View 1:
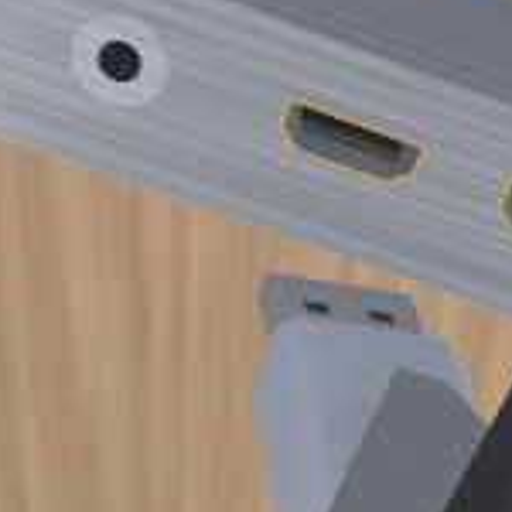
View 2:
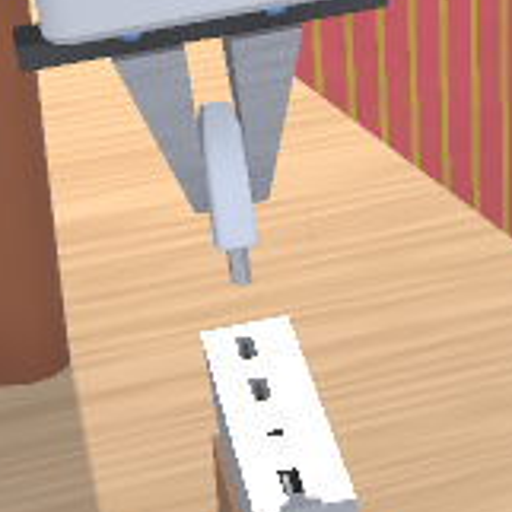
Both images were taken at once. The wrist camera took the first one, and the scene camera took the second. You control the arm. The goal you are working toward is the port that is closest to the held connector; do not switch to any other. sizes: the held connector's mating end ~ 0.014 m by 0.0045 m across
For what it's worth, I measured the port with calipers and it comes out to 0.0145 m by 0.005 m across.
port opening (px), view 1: [349, 145]
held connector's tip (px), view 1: [331, 300]
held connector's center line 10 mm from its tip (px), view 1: [354, 375]
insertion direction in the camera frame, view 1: [0.04, -0.63, 0.78]
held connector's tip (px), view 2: [242, 282]
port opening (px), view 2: [260, 389]
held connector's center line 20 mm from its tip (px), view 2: [229, 201]
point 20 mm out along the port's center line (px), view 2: [248, 318]
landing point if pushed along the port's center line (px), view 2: [260, 389]
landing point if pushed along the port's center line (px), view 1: [351, 145]
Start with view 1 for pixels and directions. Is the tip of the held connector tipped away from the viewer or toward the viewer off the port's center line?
toward
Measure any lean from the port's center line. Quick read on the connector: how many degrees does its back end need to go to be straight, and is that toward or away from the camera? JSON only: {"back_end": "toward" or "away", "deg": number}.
{"back_end": "toward", "deg": 6}
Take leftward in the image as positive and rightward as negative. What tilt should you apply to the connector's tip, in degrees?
-16°
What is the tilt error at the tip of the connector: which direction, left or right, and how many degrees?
Left, 16°
